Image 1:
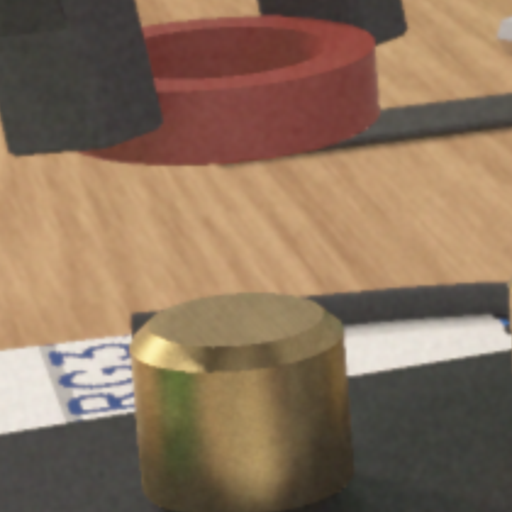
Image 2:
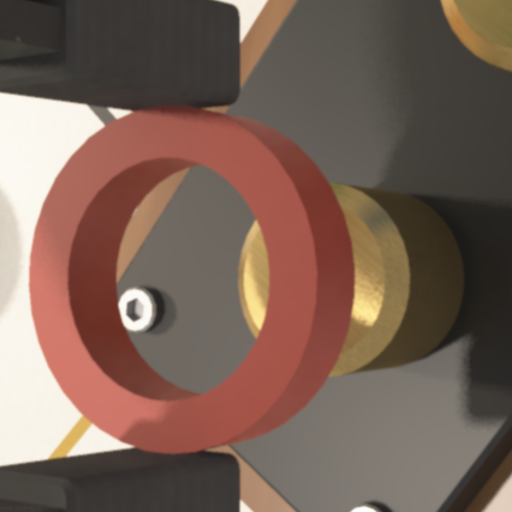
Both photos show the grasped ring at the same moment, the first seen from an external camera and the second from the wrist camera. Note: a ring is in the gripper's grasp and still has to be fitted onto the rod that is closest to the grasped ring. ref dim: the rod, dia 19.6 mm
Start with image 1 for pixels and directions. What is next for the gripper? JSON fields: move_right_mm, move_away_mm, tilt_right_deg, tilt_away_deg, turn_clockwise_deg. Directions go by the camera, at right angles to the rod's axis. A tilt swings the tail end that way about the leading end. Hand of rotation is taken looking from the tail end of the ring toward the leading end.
{"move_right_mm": -0.1, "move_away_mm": 0.0, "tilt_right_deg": 0, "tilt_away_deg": 0, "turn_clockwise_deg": 0}
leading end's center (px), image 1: (220, 124)
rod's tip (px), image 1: (235, 318)
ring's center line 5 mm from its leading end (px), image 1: (215, 70)
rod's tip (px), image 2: (312, 279)
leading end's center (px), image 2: (210, 279)
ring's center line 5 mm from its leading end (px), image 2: (176, 279)
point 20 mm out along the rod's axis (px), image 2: (199, 279)
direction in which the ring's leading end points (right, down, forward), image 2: [0.44, 0.00, 0.90]
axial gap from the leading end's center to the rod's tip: 18.5 mm
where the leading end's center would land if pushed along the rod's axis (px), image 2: (313, 279)
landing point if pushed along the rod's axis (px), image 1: (236, 318)
